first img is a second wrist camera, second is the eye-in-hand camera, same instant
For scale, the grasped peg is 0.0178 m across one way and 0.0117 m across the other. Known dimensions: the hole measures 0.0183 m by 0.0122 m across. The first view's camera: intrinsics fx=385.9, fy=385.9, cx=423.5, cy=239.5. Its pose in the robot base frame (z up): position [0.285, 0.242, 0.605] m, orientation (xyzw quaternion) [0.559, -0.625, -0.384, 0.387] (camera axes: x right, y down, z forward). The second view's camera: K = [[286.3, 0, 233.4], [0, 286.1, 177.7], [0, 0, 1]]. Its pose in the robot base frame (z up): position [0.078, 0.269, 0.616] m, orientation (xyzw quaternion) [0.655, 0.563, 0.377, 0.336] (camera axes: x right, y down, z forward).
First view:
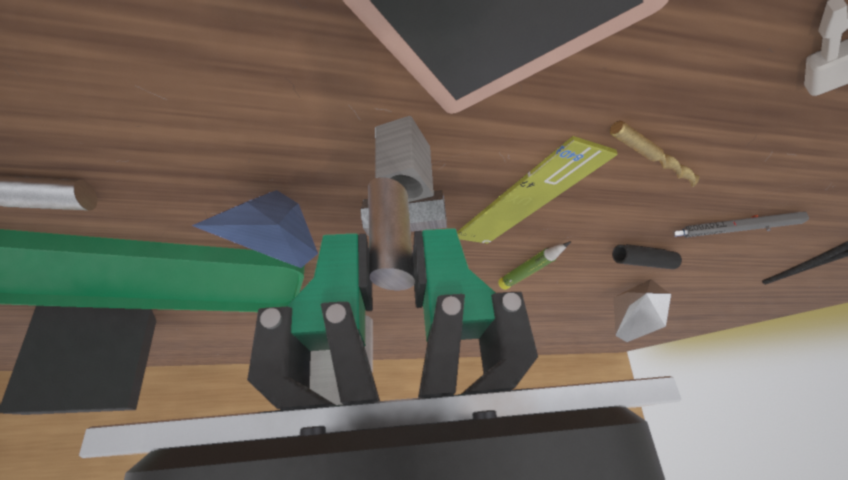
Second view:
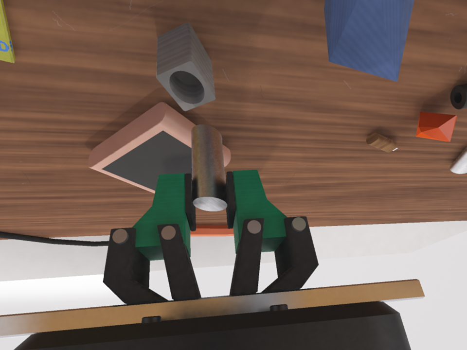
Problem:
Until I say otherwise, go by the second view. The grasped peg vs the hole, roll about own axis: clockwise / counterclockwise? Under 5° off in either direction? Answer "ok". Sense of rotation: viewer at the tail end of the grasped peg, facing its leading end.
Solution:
ok

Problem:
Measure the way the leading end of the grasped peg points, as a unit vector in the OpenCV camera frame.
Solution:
[-0.08, -0.90, 0.42]

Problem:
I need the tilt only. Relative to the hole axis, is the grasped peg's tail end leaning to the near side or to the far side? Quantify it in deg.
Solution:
Far side, 5°

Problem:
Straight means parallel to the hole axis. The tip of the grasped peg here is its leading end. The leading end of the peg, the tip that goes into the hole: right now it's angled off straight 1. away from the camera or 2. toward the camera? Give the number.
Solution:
2

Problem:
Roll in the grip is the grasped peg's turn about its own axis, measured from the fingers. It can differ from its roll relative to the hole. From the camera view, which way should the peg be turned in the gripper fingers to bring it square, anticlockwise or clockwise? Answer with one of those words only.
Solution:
clockwise

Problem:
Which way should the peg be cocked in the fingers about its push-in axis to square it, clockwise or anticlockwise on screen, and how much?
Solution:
clockwise, 25°

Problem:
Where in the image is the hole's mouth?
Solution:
(187, 88)

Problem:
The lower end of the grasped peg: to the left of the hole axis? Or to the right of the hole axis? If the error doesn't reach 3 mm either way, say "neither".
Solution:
Right

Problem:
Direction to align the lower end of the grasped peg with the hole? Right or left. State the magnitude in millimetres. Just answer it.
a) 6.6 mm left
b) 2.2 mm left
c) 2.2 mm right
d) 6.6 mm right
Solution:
a

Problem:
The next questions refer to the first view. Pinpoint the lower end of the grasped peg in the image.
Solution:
(388, 193)

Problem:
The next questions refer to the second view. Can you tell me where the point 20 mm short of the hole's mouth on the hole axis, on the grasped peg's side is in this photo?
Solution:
(189, 127)

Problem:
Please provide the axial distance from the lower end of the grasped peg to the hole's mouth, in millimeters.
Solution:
11.9 mm

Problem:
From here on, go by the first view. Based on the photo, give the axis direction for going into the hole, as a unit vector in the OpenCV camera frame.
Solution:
[-0.05, -0.91, 0.41]

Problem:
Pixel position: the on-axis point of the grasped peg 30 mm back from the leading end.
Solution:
(392, 276)

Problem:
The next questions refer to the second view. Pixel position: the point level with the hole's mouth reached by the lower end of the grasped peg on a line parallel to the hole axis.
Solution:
(205, 114)

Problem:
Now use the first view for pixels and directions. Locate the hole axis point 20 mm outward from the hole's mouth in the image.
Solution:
(407, 234)

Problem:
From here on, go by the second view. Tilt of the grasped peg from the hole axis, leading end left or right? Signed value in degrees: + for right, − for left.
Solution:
1

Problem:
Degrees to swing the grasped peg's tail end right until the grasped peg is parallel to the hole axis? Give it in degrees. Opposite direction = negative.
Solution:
1

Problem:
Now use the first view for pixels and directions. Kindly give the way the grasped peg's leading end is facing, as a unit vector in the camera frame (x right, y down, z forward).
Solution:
[-0.09, -0.87, 0.48]

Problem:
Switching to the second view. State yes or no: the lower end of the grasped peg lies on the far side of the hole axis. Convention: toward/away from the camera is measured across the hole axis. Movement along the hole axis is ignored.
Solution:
Yes

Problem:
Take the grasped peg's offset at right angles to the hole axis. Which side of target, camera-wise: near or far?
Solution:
Far.

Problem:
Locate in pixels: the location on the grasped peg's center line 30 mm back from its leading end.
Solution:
(210, 201)

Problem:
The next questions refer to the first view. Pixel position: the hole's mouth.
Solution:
(405, 187)

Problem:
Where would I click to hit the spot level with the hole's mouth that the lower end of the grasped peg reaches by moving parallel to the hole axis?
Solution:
(387, 163)

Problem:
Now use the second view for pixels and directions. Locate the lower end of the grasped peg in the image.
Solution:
(206, 135)

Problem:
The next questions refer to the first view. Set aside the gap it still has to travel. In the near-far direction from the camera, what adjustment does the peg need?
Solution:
Move it farther from the camera.

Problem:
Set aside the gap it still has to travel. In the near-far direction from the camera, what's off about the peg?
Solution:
It's too near the camera.
